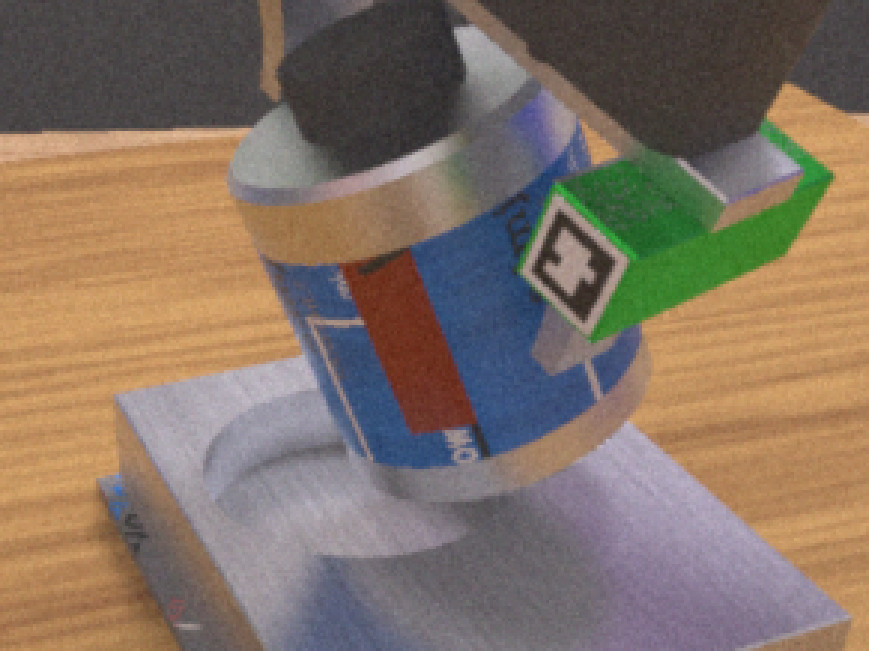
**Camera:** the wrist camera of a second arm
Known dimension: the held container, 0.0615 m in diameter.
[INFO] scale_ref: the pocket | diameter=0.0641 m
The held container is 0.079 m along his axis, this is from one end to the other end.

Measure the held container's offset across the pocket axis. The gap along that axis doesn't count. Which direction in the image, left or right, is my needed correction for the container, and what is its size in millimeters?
Left, 28.3 mm

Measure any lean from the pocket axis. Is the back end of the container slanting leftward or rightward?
It slants leftward.

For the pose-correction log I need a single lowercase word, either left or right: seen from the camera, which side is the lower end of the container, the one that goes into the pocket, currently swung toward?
right

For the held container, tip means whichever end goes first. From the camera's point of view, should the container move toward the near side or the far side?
Toward the far side.
